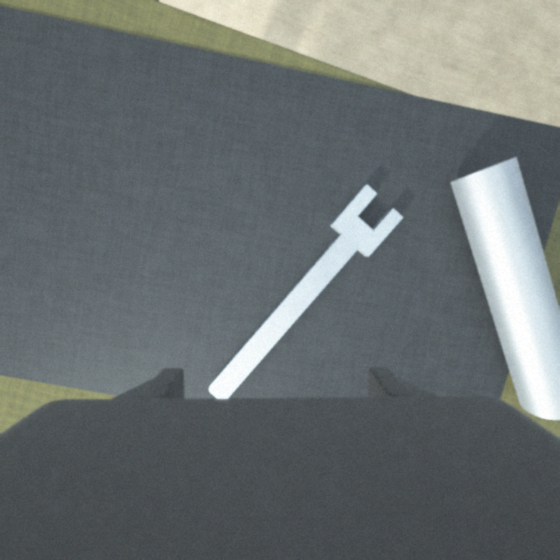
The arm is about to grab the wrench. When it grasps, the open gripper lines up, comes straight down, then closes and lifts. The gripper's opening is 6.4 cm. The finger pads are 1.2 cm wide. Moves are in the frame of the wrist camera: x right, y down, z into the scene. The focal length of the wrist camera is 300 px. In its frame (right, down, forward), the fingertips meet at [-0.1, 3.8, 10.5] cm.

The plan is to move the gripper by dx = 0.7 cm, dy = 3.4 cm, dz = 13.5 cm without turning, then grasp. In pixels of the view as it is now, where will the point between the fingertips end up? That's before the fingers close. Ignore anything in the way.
[287, 370]

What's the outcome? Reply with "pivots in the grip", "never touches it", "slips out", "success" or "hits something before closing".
hits something before closing
